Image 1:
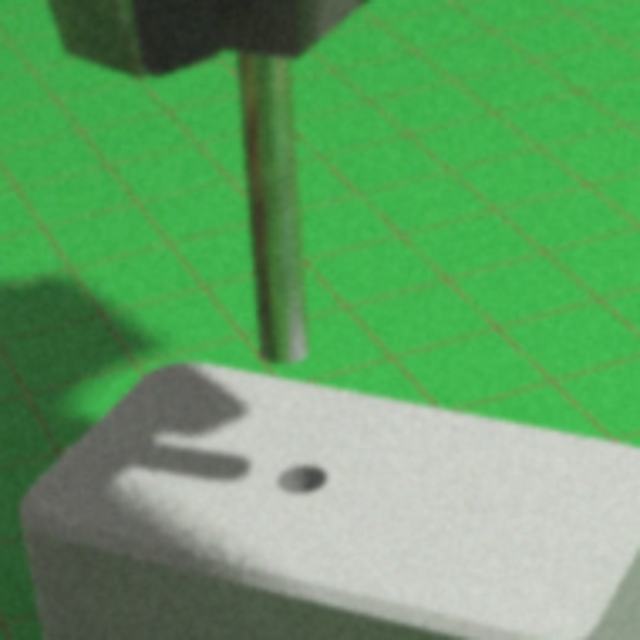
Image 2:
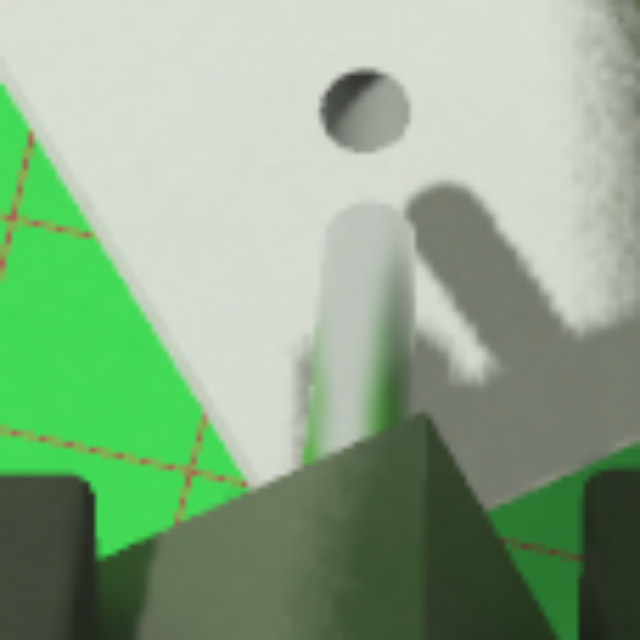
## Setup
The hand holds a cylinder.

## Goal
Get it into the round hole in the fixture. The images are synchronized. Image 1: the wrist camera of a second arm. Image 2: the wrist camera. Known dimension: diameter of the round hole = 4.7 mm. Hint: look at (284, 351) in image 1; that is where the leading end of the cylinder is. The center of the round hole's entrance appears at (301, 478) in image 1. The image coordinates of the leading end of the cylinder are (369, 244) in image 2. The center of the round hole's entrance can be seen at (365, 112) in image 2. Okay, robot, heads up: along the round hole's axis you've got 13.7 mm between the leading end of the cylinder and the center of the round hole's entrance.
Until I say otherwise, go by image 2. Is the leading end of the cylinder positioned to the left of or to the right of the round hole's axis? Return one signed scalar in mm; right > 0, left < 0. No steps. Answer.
0.2

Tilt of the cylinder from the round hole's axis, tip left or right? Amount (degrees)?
Right, 1.4°

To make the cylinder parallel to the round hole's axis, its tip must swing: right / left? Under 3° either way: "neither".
neither
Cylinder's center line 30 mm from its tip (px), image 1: (261, 27)
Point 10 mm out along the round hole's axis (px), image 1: (293, 387)
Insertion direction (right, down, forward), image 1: [0.09, 0.81, 0.58]
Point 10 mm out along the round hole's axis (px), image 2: (365, 198)
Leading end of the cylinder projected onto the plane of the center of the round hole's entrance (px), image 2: (370, 122)
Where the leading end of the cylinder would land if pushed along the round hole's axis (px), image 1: (296, 477)

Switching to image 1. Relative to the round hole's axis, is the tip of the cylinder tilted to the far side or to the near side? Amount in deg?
Near side, 0.8°
